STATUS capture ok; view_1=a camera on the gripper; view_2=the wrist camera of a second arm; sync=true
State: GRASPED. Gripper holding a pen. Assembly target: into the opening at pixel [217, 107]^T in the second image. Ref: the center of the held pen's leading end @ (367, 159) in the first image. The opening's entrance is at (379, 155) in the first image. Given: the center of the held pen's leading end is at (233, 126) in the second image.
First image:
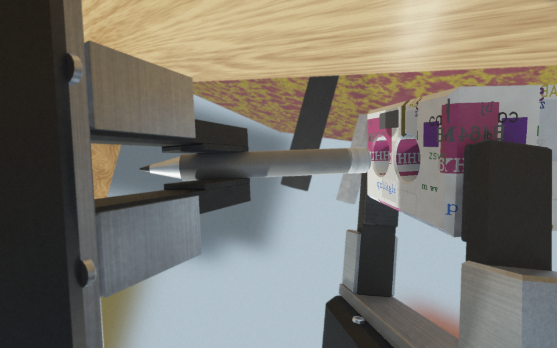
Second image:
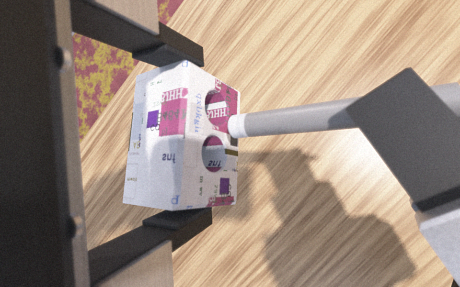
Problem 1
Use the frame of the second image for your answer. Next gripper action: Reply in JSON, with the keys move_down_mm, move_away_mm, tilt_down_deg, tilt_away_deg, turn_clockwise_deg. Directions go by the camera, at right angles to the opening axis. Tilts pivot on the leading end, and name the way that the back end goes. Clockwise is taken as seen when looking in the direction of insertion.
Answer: {"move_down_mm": -9.7, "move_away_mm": 4.1, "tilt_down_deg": 0, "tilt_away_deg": 0, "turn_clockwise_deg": 0}
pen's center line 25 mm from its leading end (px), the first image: (306, 162)
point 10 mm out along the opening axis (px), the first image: (357, 156)
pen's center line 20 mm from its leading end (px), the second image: (274, 122)
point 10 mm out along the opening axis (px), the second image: (235, 104)
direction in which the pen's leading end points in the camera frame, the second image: [-0.82, 0.06, 0.57]
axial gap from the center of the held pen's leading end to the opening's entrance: 10 mm
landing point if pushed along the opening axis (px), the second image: (215, 129)
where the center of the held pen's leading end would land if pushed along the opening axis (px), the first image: (390, 158)

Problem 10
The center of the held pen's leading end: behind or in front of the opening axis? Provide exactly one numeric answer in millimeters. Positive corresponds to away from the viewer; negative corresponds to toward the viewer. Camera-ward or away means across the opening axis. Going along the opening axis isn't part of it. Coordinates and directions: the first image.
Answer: -10

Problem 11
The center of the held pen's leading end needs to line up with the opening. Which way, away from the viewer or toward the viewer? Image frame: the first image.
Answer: away
